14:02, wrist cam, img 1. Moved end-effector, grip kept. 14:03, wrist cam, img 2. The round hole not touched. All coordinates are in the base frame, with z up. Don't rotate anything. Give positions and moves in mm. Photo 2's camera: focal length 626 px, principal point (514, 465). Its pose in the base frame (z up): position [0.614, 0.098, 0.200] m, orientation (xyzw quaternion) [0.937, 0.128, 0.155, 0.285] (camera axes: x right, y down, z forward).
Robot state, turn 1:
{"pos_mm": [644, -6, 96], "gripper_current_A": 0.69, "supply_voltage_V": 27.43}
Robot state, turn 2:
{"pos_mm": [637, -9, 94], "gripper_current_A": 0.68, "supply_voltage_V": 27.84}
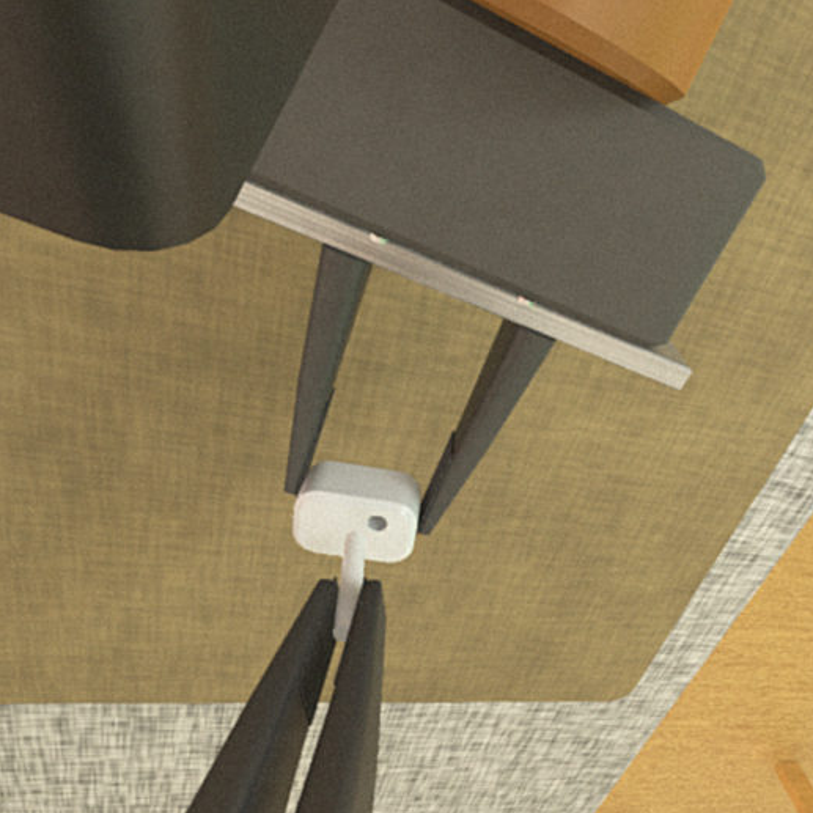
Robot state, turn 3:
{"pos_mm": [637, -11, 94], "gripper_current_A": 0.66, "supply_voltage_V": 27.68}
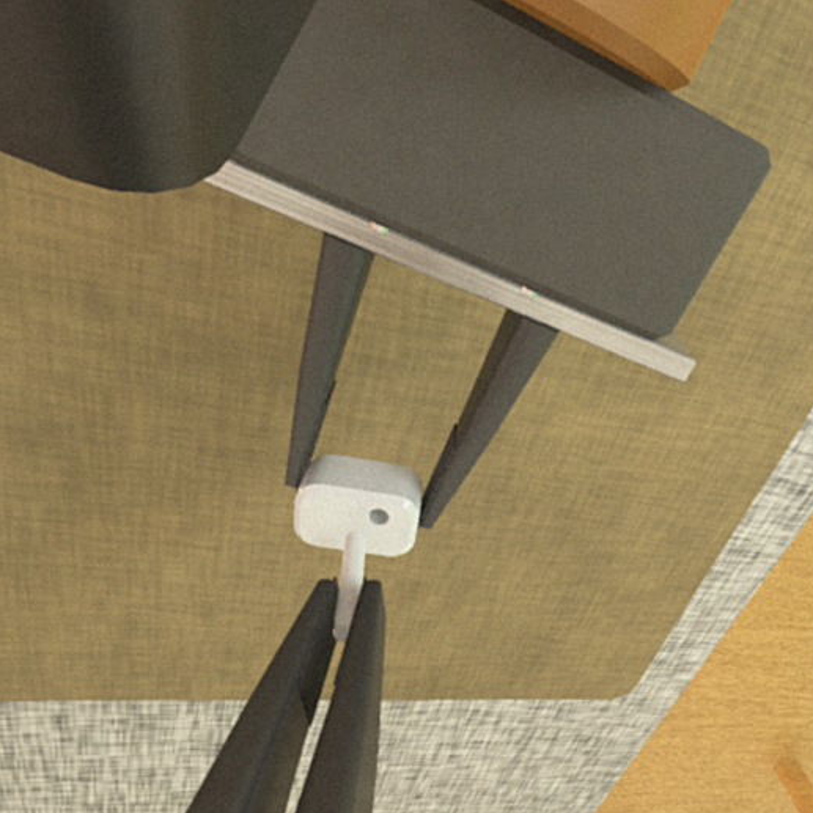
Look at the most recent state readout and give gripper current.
0.66 A
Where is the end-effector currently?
[637, -11, 94]
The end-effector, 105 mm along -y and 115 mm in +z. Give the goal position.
[637, -116, 209]
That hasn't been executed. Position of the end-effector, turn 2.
[637, -9, 94]
